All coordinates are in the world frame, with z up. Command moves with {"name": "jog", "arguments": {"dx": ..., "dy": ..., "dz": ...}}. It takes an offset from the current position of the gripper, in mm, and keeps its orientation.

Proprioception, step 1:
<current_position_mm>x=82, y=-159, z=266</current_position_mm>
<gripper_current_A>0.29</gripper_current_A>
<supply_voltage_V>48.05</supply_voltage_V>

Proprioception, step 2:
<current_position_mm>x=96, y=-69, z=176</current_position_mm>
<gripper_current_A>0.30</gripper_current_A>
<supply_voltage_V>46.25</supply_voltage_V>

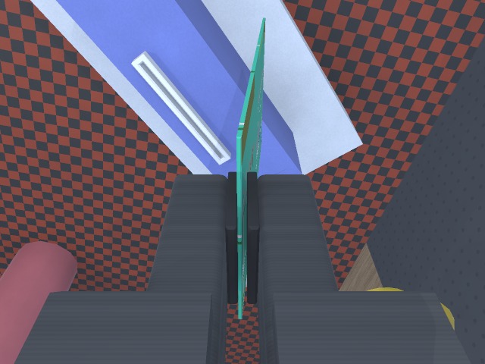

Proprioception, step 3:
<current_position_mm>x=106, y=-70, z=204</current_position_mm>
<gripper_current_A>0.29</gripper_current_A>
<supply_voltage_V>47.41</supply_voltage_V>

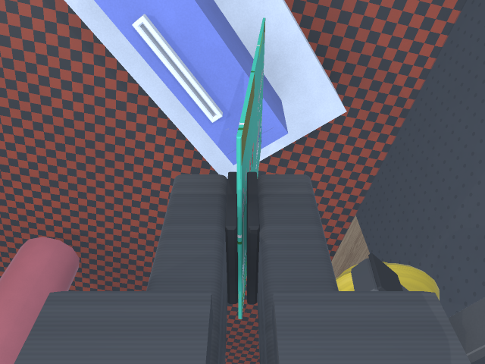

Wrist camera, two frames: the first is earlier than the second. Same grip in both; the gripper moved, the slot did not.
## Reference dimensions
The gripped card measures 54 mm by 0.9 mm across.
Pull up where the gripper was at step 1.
x=82, y=-159, z=266

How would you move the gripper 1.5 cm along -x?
{"name": "jog", "arguments": {"dx": -15, "dy": 0, "dz": 0}}

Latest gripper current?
0.29 A
